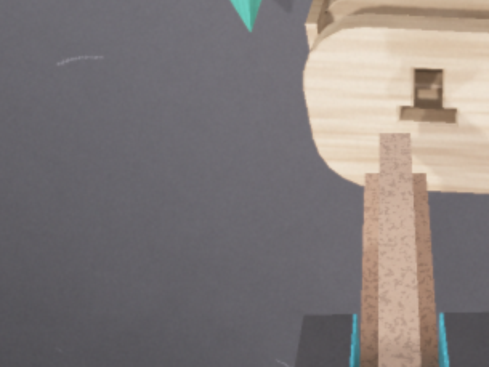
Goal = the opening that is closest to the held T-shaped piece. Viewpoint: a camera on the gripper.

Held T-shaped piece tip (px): [395, 160]
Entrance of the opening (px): [427, 98]
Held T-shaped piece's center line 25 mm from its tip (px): [396, 228]
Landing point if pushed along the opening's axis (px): [404, 89]
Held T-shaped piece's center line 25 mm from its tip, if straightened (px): [386, 230]
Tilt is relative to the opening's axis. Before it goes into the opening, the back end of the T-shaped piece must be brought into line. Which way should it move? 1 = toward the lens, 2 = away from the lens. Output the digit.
2
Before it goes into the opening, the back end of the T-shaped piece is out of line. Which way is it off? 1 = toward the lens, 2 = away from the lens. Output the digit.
1
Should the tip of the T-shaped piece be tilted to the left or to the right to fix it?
The tip should be tilted to the right.
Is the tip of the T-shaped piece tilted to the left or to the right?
The tip is tilted to the left.
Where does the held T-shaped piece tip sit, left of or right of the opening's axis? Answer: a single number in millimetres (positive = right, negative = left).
-6.8
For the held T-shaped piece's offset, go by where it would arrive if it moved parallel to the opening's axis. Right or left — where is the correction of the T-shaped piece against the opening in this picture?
Right
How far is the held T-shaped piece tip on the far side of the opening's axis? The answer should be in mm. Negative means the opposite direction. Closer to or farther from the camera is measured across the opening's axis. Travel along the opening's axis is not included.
-1.6
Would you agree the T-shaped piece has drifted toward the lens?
Yes
